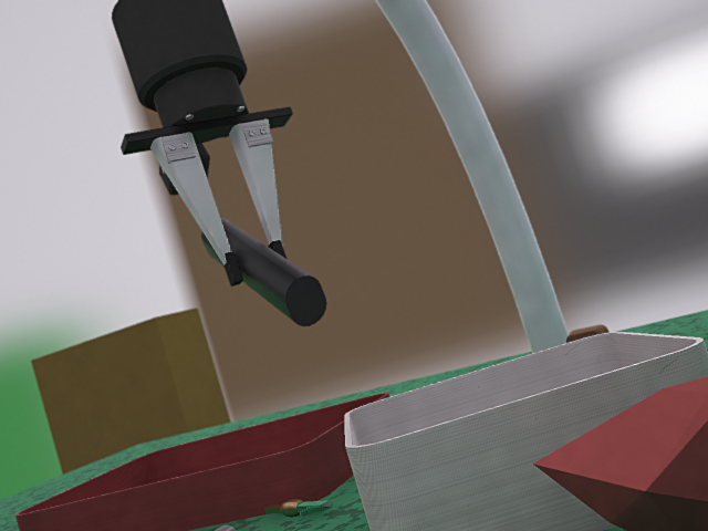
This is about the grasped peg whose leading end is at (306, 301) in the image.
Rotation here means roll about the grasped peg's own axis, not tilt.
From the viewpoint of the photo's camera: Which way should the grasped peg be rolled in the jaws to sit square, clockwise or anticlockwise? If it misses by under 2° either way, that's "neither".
Clockwise
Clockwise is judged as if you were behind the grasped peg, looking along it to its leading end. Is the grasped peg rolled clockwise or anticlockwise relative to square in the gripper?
Clockwise
